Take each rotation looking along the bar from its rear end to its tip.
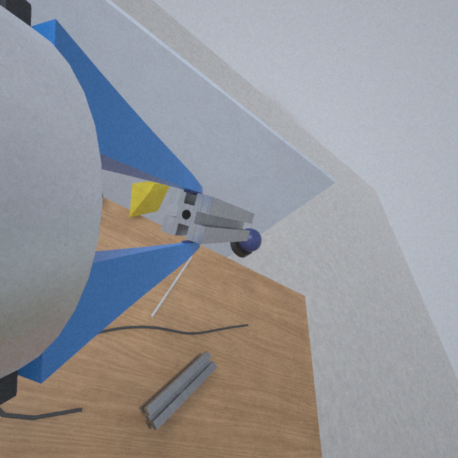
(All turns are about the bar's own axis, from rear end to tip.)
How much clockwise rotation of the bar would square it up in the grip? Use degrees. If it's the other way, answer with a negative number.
-12

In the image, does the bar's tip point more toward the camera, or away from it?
Away
